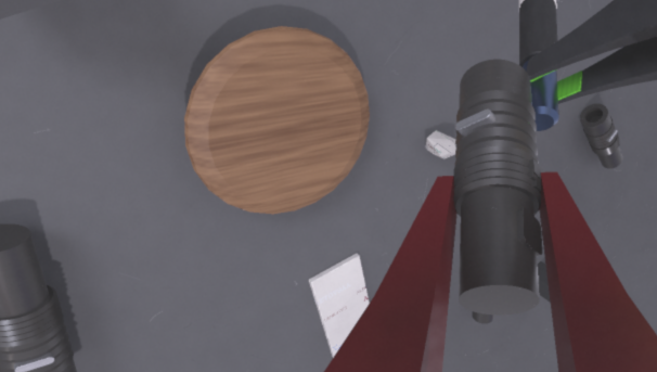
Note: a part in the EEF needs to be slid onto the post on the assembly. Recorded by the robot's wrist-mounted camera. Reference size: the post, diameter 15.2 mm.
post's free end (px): [540, 122]
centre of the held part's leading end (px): [494, 86]
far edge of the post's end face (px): [539, 131]
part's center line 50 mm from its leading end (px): [496, 199]
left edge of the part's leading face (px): [459, 89]
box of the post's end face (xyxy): [526, 113, 554, 131]
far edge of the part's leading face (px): [496, 111]
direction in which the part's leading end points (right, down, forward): [0.04, -0.86, 0.50]
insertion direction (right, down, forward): [0.07, -0.89, 0.45]
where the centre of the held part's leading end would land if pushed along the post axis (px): [495, 84]
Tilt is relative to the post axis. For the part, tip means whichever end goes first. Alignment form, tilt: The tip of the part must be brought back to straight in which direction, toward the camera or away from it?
The tip must be brought back 3° toward the camera.
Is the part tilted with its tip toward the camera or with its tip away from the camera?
It's tilted 3° with its tip away from the camera.
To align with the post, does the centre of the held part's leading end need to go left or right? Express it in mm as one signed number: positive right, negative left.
+17.5
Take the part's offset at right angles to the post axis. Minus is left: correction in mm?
17.5 mm
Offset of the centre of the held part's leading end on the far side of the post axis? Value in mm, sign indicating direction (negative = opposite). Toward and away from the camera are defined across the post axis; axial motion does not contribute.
-22.8
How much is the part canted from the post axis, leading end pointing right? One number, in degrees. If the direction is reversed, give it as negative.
-2
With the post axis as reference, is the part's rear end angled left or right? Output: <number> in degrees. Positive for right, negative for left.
+2
